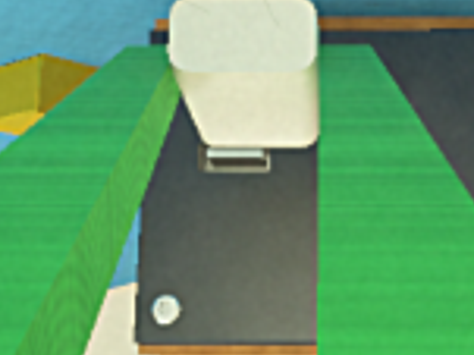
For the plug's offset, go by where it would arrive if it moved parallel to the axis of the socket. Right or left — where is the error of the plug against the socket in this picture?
Right
